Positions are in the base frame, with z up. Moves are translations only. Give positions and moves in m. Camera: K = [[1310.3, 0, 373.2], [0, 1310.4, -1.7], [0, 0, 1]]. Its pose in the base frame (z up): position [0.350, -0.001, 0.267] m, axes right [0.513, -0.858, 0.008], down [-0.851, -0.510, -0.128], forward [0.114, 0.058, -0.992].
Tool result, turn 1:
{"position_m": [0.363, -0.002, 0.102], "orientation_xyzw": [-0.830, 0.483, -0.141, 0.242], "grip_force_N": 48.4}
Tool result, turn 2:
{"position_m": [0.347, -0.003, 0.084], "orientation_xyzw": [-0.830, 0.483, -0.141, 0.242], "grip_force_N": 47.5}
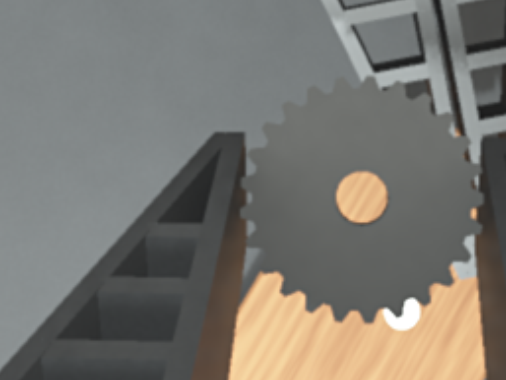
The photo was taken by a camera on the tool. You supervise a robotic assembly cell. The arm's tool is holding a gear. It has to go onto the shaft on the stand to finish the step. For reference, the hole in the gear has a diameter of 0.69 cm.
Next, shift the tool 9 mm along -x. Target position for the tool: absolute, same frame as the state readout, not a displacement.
[0.338, -0.003, 0.084]
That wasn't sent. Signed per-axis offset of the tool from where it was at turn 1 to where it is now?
[-0.016, -0.001, -0.018]
